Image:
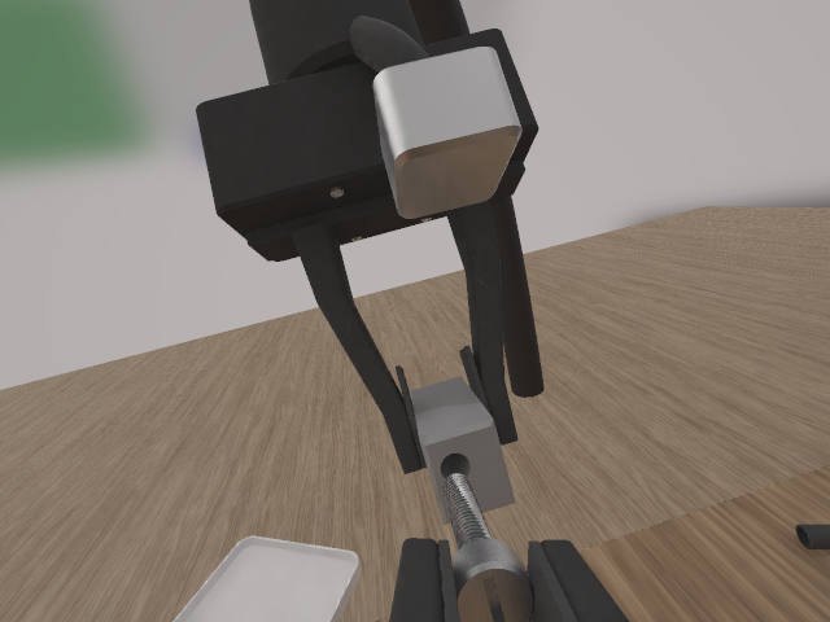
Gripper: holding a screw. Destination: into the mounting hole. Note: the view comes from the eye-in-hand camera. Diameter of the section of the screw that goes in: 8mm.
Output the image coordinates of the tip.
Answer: (456, 486)

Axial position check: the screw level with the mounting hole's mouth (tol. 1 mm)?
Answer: no

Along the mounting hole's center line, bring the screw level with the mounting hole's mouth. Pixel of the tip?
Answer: (450, 467)

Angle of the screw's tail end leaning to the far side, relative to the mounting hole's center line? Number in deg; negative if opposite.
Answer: 0

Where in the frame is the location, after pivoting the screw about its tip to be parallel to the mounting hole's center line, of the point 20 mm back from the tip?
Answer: (471, 531)

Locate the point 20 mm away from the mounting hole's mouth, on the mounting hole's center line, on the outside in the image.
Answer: (468, 504)

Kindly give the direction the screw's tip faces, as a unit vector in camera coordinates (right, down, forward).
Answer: [-0.06, -0.07, 1.00]

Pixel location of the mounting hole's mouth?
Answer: (455, 467)
